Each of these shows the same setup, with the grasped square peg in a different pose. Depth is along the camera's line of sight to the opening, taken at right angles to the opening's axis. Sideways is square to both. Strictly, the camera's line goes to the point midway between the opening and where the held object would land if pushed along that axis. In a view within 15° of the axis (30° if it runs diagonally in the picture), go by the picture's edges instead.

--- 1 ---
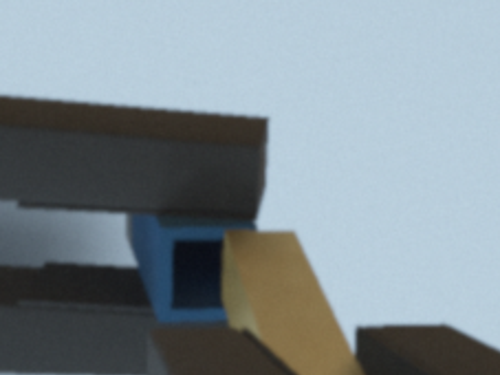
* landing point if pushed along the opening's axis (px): (252, 255)
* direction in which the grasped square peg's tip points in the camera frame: [-0.06, -0.42, 0.90]

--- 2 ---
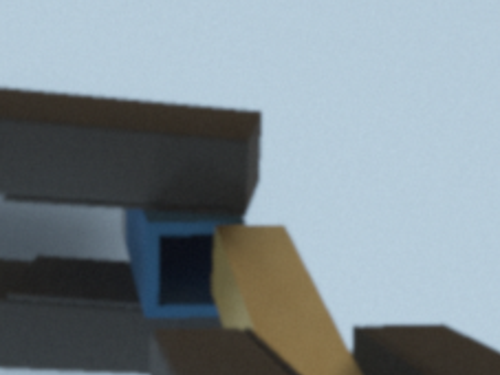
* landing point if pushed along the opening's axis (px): (246, 255)
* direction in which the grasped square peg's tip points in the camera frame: [-0.08, -0.44, 0.90]

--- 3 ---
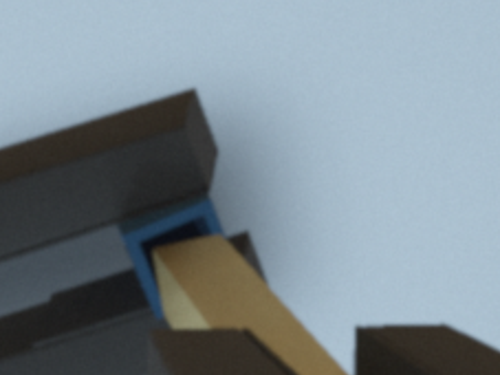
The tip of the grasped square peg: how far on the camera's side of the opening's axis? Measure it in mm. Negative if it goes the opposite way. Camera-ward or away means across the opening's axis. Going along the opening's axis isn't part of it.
1.3
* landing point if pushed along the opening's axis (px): (179, 251)
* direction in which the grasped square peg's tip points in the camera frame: [-0.20, -0.39, 0.90]

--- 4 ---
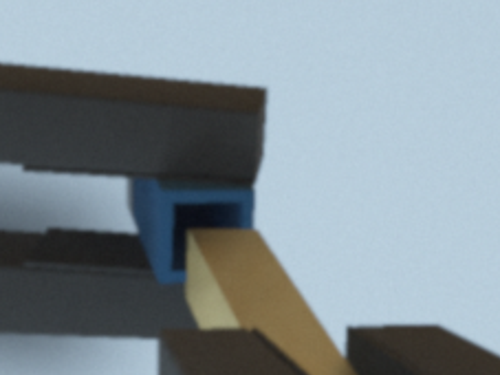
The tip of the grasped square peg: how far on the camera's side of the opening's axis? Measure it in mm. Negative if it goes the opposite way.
0.0
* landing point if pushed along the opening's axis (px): (207, 237)
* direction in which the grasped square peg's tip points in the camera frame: [-0.13, -0.43, 0.90]

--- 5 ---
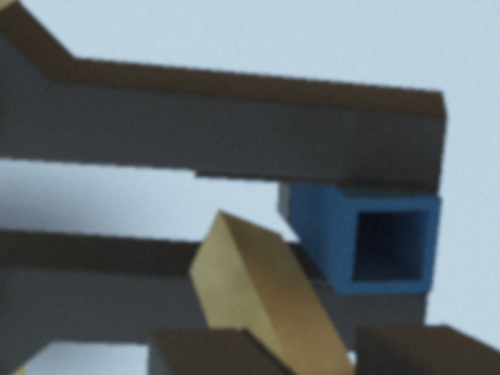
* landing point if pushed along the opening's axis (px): (235, 251)
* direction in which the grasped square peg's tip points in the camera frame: [-0.10, -0.45, 0.88]
